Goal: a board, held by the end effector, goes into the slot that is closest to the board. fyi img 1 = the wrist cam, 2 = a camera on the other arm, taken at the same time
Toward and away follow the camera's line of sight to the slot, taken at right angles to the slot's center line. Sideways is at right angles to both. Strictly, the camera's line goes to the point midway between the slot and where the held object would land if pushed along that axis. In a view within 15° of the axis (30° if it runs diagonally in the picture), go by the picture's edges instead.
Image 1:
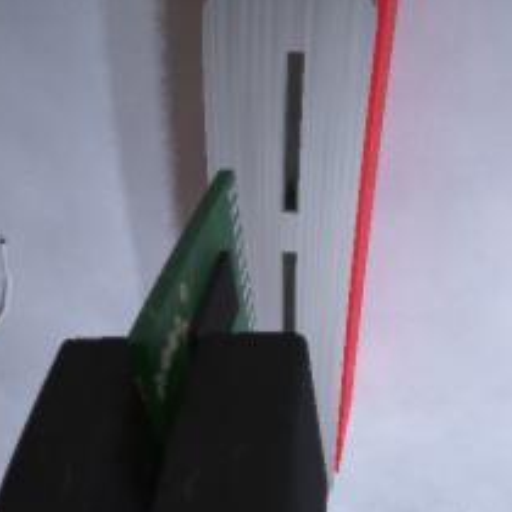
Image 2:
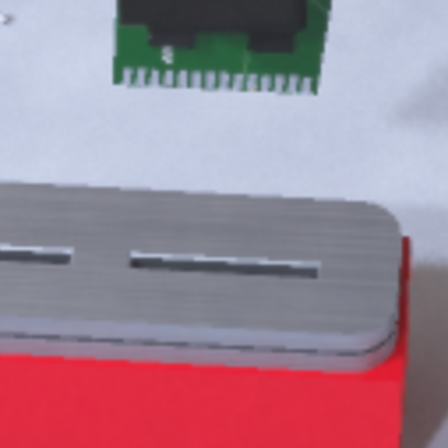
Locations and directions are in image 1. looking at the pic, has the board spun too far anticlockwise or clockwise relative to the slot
anticlockwise
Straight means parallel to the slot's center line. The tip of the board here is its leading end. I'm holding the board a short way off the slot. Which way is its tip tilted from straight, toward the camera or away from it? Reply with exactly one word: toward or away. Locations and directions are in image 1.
away
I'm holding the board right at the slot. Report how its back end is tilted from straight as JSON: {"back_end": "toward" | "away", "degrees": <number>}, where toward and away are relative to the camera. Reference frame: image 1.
{"back_end": "toward", "degrees": 7.0}
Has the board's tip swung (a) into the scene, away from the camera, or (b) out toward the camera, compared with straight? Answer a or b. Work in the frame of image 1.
a
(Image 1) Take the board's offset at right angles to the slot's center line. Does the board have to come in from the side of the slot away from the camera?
No
